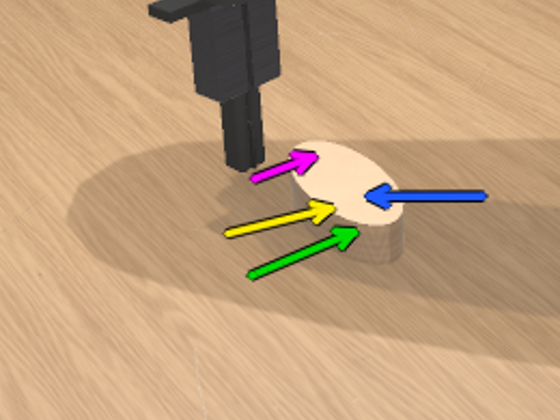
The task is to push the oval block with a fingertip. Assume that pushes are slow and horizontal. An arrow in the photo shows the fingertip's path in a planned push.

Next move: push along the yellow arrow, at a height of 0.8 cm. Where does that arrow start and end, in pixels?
From (228, 233) to (330, 208)

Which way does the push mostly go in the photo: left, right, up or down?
right

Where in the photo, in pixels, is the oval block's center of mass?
(345, 200)

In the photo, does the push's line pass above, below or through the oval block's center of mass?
Through it

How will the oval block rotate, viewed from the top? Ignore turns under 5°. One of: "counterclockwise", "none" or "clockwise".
none
